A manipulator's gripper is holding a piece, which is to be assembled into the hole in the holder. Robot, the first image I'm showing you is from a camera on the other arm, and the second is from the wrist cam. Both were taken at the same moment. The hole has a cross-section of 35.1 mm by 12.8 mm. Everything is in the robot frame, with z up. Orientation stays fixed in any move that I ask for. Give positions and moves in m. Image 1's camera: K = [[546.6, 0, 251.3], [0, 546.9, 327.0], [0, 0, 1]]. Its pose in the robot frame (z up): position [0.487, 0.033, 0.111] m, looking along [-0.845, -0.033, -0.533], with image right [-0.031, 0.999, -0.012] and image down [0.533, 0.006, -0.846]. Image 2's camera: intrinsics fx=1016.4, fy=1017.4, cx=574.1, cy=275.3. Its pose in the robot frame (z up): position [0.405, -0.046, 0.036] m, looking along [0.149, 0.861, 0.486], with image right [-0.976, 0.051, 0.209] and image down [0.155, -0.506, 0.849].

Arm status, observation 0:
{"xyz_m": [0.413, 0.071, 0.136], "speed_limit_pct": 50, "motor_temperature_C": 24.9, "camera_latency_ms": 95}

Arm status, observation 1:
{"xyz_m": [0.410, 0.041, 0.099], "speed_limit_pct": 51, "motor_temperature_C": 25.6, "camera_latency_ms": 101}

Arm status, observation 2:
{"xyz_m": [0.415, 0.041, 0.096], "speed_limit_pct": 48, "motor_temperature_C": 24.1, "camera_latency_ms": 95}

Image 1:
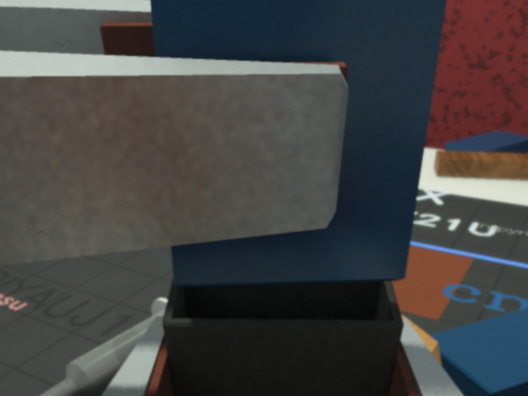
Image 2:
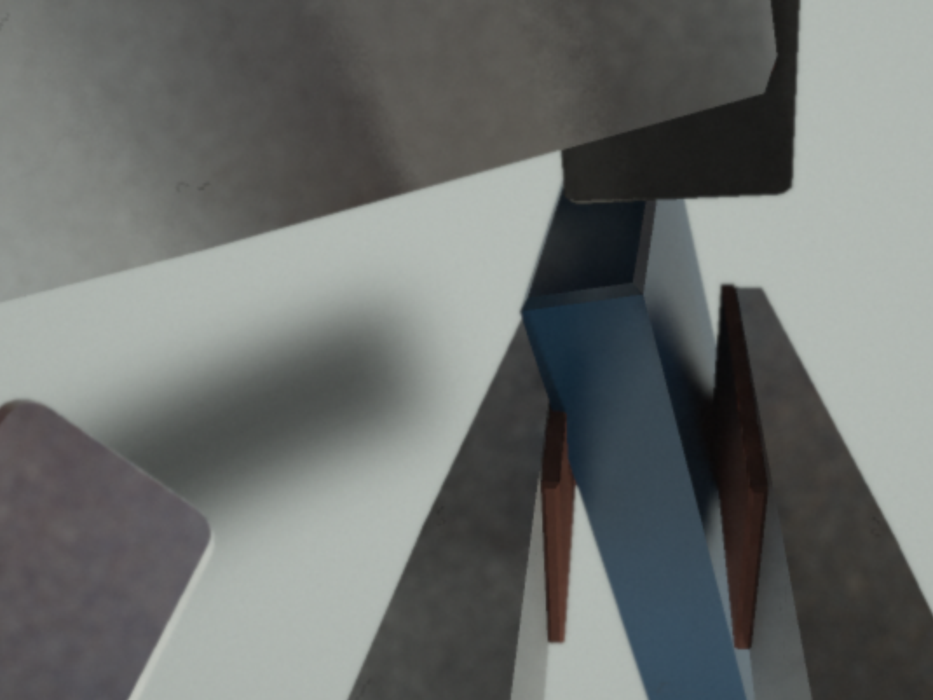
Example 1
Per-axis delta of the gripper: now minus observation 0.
[0.002, -0.030, -0.040]

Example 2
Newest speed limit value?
48%

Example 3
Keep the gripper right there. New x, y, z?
[0.415, 0.041, 0.096]

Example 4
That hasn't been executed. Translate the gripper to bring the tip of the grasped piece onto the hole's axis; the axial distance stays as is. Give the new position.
[0.409, 0.041, 0.097]
